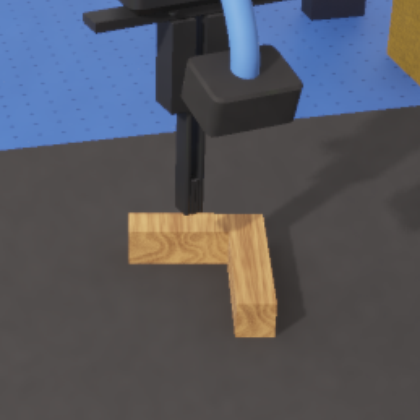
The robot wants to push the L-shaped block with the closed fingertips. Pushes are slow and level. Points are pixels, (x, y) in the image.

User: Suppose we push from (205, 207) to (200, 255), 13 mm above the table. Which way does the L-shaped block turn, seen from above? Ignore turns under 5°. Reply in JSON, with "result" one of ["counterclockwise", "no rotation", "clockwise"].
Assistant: {"result": "counterclockwise"}
